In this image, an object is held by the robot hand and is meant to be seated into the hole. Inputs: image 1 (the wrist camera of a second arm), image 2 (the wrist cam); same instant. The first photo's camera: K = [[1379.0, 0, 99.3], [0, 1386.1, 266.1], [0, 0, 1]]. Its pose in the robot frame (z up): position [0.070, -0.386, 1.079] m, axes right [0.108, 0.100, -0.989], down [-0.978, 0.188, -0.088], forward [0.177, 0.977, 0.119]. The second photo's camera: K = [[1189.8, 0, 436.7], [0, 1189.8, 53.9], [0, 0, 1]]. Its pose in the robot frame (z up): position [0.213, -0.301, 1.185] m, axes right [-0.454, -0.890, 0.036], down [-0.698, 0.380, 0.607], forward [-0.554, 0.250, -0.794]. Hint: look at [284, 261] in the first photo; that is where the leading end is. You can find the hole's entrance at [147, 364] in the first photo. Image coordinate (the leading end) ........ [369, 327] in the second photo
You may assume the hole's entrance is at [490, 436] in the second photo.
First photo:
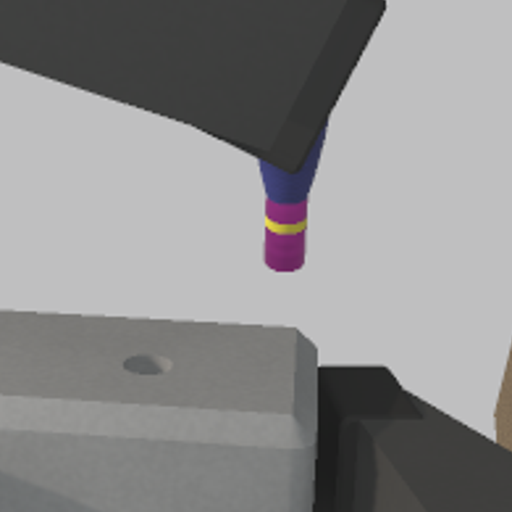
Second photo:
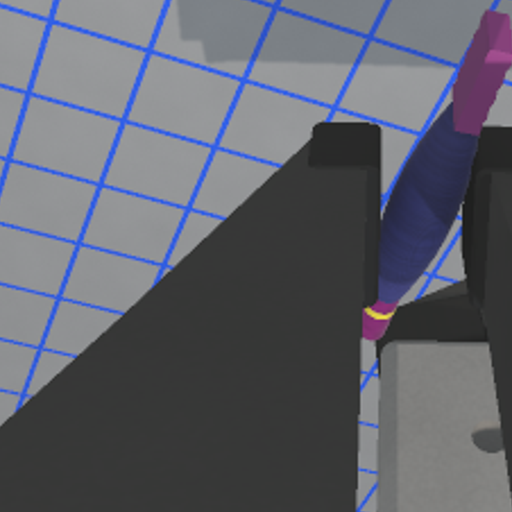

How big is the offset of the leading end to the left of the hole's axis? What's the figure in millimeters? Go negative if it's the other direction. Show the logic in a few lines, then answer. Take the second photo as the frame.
Leading end at [369, 327], hole at [490, 436]
Gap along the axis ≈ 5.9 mm
Pushed straight in, it lands at [368, 353]
Its miss has a component of 128.5 px to the left
Scale that way ≈ 7.27 px/mm
Offset = 128.5 / 7.27 = 17.7 mm
So: 17.7

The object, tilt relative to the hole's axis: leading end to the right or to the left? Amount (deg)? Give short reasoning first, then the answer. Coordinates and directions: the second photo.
Leading end at [369, 327]
50 mm back along its center line: [486, 63]
If it were straight, that would be at [379, 48]
The difference has a component of 107.7 px to the right
At about 8.92 px/mm, that's 107.7 / 8.92 = 12.1 mm
Its back end leans asin(12.1 / 50) = 14° that way, so its leading end points to the left
So: 14° left

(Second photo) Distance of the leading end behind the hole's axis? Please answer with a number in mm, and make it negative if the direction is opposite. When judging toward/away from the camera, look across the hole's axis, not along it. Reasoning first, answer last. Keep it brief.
The second photo: leading end at [369, 327], hole at [490, 436]
The first photo: leading end at [284, 261], hole at [147, 364]
Let g be the gap along the axis, d the offset away from the second photo's camera, and s the offset to the right in the second photo
s ≈ -17.7 mm
In the second photo it looks 11.3 mm out along the axis: 0.55 g + 0.83 d + 0.08 s = 11.3
In the first photo it looks 11.4 mm out along the axis: 0.92 g - 0.08 d - 0.39 s = 11.4
Solving: g = 5.9 mm, d = 11.4 mm
So: 11.4

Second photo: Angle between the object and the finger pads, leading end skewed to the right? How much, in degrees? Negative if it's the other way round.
-14

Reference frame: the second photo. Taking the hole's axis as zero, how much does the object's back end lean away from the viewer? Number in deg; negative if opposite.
1

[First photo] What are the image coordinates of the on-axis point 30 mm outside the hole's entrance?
[152, 67]

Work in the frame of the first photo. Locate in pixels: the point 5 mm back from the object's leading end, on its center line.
[285, 222]

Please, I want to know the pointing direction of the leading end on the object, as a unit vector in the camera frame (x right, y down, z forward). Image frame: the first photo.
[0.04, 0.83, 0.55]

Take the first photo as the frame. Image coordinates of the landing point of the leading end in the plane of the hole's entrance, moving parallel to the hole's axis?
[281, 312]
